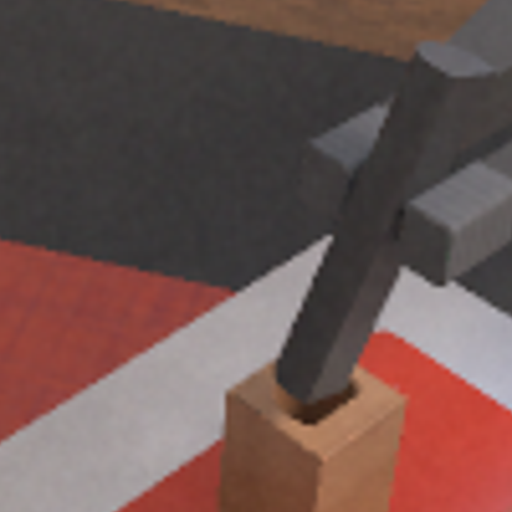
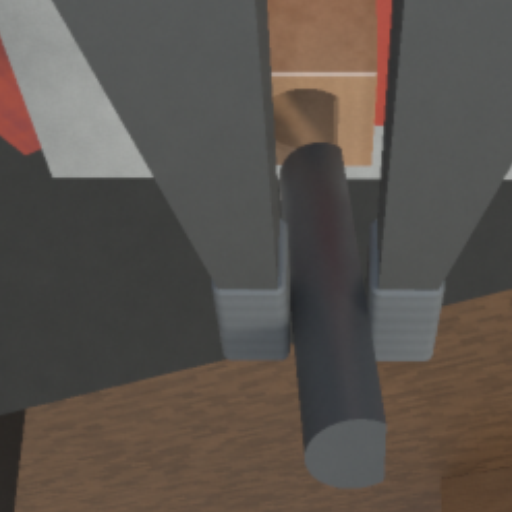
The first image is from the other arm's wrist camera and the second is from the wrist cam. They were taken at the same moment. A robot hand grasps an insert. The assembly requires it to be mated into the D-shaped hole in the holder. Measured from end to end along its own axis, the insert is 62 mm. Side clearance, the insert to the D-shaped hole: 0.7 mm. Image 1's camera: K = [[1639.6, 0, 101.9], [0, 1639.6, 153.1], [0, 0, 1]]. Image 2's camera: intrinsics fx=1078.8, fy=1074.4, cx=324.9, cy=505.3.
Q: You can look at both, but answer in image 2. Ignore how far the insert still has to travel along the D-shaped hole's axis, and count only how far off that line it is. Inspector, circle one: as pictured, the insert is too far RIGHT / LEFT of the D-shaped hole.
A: Right

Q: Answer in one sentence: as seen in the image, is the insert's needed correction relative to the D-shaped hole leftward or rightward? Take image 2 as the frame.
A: Its needed correction is leftward.

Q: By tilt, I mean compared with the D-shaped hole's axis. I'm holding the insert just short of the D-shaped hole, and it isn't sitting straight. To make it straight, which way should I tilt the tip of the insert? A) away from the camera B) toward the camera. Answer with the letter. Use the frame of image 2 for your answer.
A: B

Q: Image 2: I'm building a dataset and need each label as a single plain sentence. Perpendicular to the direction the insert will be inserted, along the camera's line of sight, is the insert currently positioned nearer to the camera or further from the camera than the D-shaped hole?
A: It is positioned further from the camera.

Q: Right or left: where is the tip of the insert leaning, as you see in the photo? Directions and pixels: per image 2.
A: left

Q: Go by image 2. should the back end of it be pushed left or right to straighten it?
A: left
